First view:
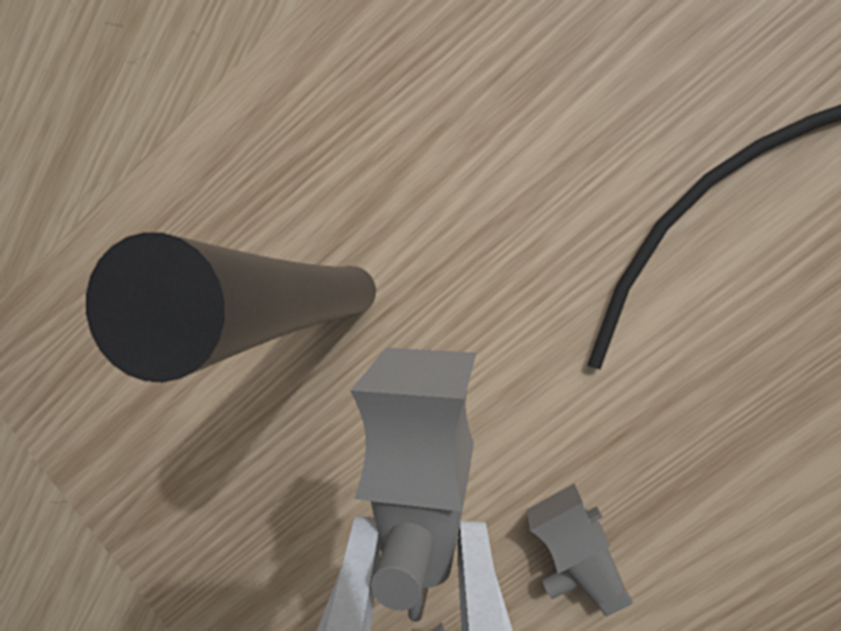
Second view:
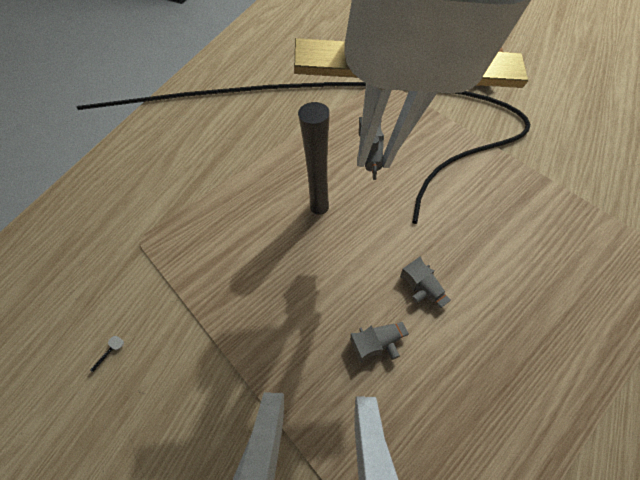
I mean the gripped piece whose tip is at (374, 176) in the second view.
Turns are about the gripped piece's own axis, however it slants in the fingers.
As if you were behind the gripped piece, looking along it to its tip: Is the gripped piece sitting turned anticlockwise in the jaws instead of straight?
no
